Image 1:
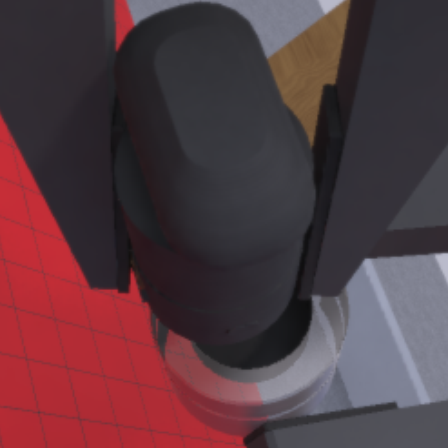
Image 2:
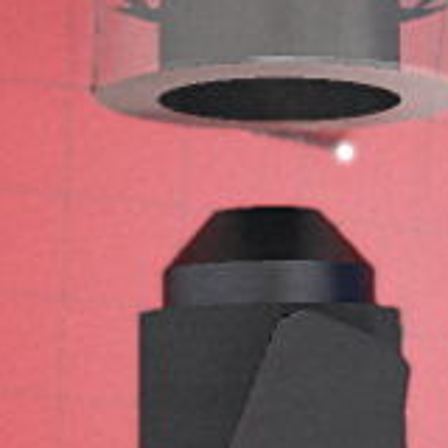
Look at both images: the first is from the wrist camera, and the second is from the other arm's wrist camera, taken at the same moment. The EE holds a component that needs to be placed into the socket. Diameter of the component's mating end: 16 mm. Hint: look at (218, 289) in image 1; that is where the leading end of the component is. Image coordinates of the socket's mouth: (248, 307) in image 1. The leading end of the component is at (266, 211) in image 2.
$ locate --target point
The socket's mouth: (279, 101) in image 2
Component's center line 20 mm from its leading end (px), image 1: (215, 228)
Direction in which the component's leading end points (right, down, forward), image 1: [0.09, 0.27, 0.96]
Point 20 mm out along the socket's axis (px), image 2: (279, 380)
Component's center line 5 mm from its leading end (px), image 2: (268, 279)
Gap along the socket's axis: 8 mm
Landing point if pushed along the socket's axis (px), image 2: (266, 110)
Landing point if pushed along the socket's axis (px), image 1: (221, 309)
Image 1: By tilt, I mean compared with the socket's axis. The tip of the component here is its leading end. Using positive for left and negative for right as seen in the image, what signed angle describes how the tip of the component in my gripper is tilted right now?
2°
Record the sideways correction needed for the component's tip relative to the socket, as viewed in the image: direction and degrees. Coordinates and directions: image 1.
Right, 2°
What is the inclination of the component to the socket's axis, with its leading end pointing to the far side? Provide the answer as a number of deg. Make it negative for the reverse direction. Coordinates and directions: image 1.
+1
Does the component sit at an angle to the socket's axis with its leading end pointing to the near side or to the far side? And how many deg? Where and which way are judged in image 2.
Far side, 1 degree
